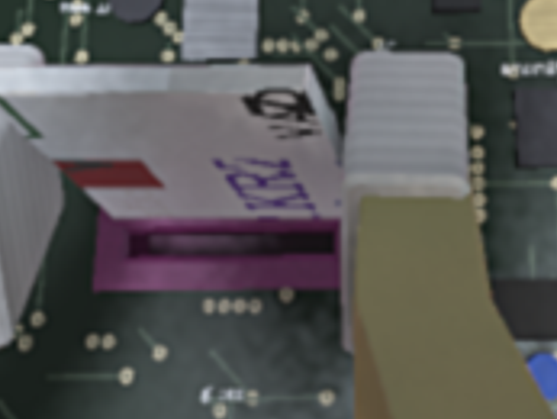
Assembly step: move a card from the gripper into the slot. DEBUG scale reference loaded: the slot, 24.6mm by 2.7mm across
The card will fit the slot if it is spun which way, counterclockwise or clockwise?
counterclockwise

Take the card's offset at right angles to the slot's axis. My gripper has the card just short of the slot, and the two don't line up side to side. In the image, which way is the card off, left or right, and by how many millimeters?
Right, 5.2 mm

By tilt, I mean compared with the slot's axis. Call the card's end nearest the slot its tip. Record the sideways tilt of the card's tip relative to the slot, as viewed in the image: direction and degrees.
Right, 6°

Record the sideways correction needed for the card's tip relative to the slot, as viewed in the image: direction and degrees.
Left, 6°

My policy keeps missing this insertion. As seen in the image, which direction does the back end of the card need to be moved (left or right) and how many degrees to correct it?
Right, 6 degrees

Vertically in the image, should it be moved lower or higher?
Lower

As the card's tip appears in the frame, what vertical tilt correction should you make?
Tip tilted up
